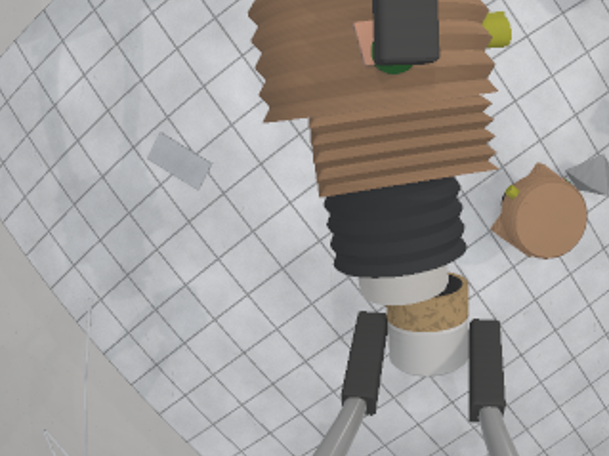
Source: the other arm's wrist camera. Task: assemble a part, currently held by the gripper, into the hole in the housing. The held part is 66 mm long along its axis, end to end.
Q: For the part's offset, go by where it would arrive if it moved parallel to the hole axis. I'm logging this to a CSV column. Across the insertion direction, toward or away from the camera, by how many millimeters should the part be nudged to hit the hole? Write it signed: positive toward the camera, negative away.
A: -28.5

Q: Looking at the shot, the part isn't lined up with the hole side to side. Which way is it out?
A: Left

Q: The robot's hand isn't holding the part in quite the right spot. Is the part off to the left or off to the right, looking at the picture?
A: It's off to the left.

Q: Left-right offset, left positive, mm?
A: 5.5 mm

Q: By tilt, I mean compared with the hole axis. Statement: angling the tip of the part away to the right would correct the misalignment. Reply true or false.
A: false

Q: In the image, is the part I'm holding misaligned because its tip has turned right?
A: Yes
